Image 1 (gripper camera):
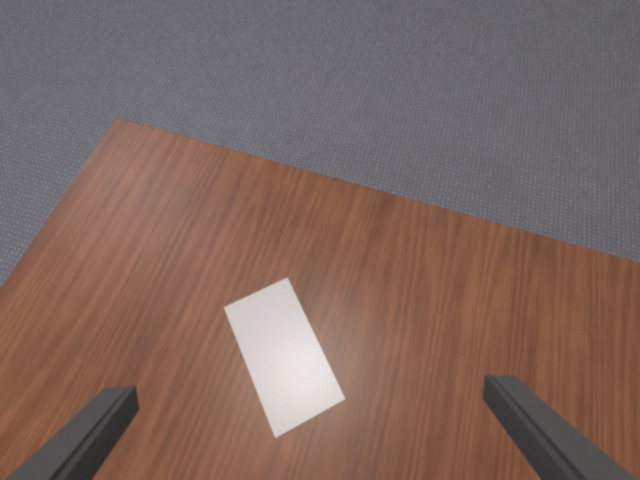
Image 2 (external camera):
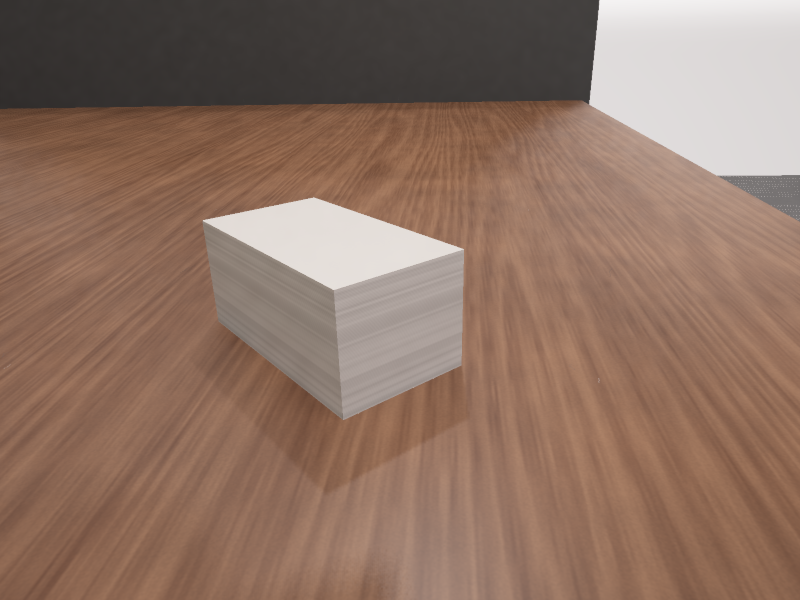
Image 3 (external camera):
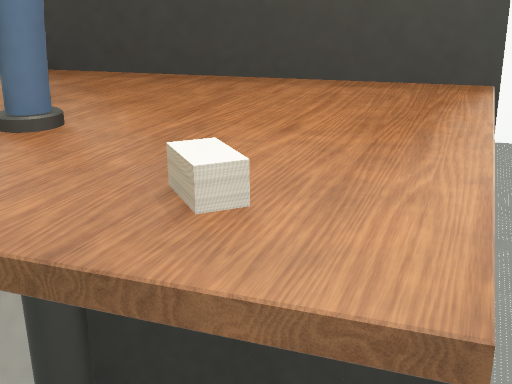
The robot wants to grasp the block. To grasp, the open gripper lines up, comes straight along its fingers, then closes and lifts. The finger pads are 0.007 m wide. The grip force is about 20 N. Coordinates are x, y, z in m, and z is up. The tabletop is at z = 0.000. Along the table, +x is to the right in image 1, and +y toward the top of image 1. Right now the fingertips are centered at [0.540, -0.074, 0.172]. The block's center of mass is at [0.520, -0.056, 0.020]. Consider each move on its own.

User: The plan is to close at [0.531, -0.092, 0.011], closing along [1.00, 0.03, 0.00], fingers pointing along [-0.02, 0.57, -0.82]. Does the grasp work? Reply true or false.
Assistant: false

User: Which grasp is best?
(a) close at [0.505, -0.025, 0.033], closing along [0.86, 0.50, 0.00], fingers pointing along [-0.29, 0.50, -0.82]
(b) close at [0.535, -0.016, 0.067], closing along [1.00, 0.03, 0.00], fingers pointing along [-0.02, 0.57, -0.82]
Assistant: (a)

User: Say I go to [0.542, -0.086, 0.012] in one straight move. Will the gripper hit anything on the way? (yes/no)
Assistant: no
